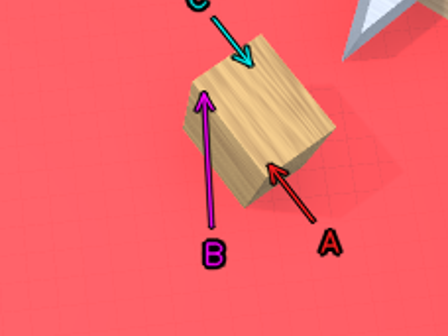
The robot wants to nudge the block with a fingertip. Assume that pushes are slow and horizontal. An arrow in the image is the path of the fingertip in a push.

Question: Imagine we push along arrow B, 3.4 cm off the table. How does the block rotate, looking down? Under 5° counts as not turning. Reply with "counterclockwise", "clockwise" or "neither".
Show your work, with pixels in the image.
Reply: The push goes from (211, 226) to (203, 94).
In the image, it goes mostly up.
The center of mass is at (251, 128). Projected to the push's height, it's at (255, 121).
The push's line passes left of the center of mass.
Pushing up, left of the center of mass, turns it clockwise.
Answer: clockwise
